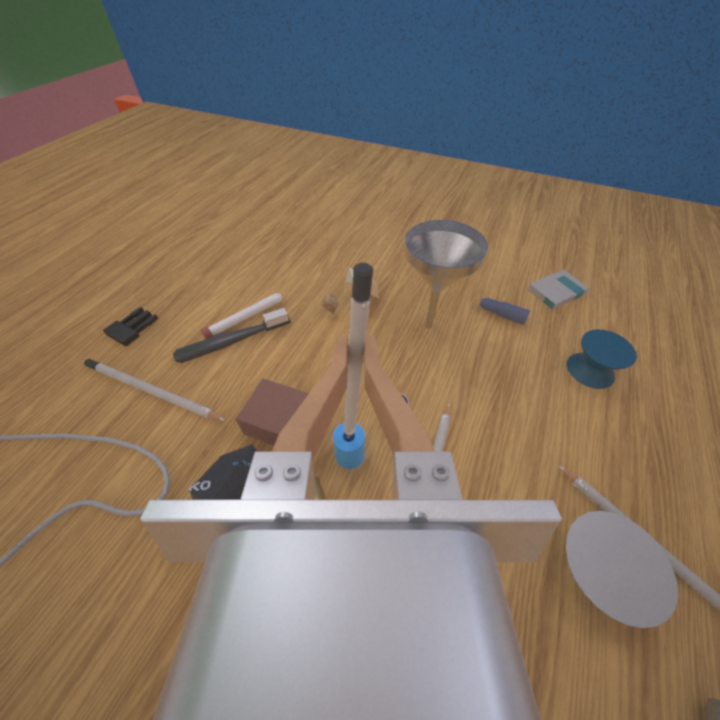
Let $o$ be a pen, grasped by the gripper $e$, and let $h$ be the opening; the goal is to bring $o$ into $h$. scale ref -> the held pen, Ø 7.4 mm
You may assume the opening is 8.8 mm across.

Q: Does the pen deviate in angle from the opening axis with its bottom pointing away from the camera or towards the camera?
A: away
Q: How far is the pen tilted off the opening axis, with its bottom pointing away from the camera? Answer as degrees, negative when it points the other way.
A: 2.5
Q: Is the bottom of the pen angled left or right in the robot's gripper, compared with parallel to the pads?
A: left
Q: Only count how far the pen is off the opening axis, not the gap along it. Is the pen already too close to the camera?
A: Yes
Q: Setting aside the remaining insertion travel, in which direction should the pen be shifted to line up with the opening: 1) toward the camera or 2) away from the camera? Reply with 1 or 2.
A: 2
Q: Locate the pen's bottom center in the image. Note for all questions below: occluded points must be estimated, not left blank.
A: x=348, y=438
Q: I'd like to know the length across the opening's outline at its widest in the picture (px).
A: 13
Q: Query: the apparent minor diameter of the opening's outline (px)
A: 12
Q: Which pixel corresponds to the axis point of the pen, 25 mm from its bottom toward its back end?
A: x=350, y=421
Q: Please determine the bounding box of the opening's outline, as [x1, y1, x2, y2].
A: [342, 430, 355, 442]
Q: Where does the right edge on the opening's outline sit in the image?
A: x=355, y=435
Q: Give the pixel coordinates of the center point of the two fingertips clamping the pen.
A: x=356, y=346
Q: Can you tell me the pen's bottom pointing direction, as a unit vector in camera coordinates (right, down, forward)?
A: [-0.07, 0.59, 0.80]
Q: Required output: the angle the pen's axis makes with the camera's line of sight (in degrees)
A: 23.8
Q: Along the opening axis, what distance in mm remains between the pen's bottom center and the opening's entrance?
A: 0.2 mm
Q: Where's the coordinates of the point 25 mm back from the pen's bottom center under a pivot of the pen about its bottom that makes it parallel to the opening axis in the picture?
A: x=347, y=420
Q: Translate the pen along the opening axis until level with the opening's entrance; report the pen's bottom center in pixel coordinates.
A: x=348, y=438
